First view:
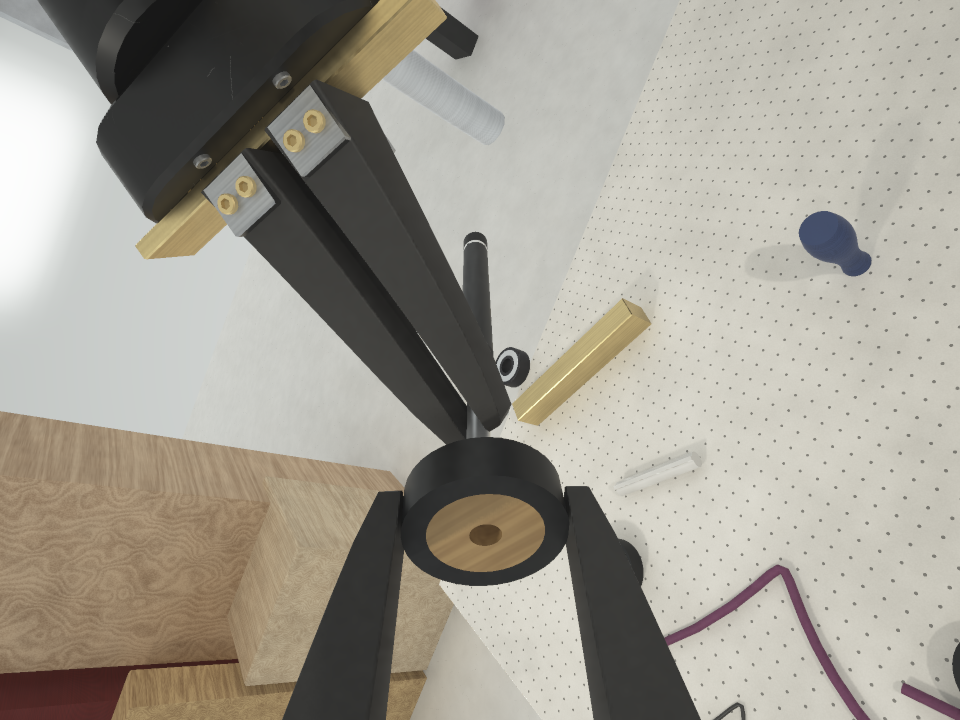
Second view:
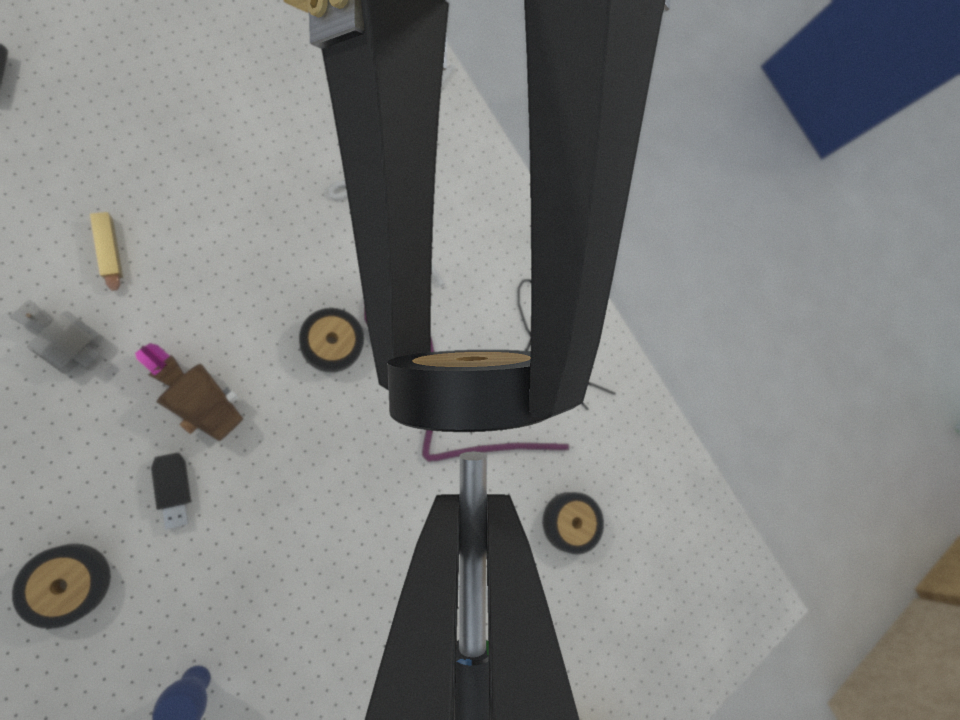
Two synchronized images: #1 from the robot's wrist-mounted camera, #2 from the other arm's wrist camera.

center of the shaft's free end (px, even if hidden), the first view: [479, 461]
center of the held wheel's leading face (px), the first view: [482, 493]
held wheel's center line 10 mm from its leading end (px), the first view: [484, 523]
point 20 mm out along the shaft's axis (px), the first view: [479, 517]
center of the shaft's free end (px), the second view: [473, 456]
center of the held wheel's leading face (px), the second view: [473, 412]
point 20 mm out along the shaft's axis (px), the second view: [473, 379]
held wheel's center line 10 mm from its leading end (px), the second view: [472, 373]
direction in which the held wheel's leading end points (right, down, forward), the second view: [0.02, 0.99, 0.11]
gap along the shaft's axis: 11 mm
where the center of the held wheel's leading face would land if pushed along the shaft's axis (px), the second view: [473, 454]
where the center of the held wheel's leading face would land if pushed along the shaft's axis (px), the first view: [482, 463]
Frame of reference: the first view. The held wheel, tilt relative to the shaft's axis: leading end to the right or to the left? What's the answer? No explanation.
left
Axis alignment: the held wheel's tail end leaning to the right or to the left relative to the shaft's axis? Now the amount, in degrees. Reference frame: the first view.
right, 2°
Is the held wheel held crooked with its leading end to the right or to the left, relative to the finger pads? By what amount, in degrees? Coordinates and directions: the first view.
left, 2°
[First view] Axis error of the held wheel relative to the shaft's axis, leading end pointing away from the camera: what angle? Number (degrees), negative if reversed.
0
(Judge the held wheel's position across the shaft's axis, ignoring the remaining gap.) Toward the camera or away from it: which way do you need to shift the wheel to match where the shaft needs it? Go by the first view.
Toward
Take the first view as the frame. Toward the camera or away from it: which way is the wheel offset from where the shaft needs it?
Away
